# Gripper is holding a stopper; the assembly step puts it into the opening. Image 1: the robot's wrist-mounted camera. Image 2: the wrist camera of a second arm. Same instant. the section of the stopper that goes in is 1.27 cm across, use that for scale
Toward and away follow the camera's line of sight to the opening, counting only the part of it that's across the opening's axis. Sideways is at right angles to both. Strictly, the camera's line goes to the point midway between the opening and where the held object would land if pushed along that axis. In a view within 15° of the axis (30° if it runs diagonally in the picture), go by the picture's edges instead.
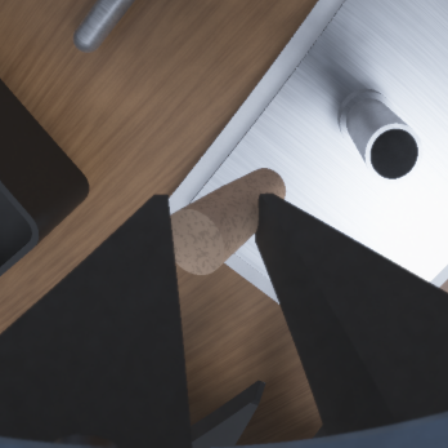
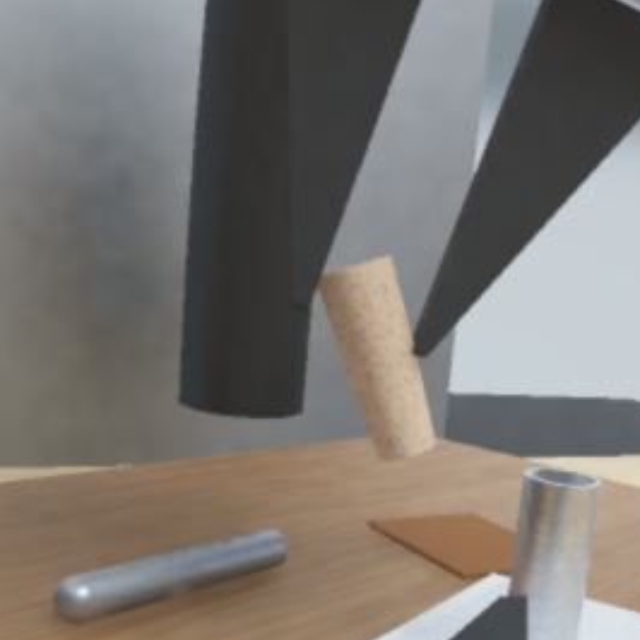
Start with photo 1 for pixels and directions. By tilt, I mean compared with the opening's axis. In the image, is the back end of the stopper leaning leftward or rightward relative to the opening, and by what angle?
Leftward, 20°
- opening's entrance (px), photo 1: x=394, y=154
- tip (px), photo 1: x=266, y=188
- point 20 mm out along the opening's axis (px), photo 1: x=415, y=182
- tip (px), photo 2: x=407, y=450
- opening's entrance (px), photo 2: x=563, y=477
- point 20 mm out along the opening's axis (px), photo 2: x=577, y=376
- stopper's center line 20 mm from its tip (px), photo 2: x=375, y=343
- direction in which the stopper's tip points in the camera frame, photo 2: [0.26, 0.93, 0.27]
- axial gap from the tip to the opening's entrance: 4.5 mm
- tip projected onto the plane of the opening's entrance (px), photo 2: x=404, y=474
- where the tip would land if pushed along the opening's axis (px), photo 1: x=266, y=182
